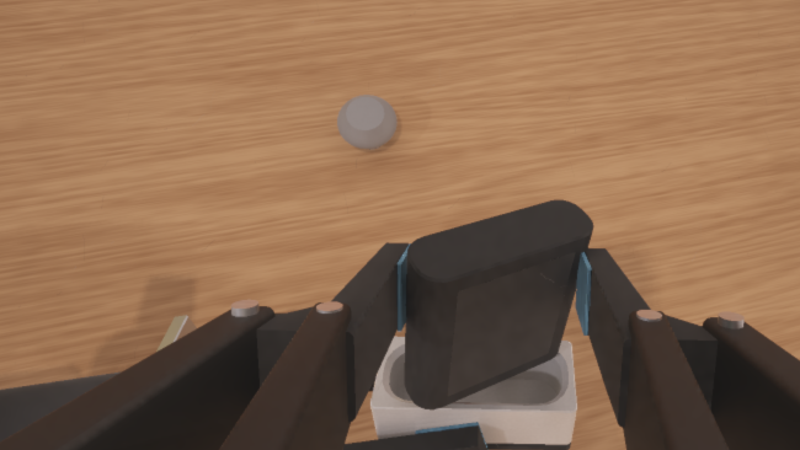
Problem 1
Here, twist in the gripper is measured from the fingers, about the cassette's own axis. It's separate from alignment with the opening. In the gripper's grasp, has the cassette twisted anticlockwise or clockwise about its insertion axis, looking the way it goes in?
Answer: Anticlockwise
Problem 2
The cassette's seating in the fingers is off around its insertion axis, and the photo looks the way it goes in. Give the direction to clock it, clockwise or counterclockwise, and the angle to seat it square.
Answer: clockwise, 31°
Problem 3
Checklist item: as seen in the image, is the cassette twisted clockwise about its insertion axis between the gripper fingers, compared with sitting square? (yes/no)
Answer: No
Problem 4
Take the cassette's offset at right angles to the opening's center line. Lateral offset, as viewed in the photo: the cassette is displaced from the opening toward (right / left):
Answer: Right
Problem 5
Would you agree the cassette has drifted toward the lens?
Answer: No
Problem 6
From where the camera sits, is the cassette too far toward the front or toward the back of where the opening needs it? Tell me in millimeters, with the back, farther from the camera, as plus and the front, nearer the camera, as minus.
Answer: +1.4 mm
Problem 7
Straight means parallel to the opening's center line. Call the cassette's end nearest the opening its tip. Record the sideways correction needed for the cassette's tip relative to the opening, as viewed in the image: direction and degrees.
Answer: Right, 6°
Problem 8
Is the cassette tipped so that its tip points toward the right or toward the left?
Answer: Its tip points toward the left.
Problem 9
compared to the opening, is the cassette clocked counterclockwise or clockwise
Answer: counterclockwise
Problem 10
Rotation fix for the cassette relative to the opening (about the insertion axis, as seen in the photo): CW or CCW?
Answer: CW
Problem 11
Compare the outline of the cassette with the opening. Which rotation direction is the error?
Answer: Counterclockwise
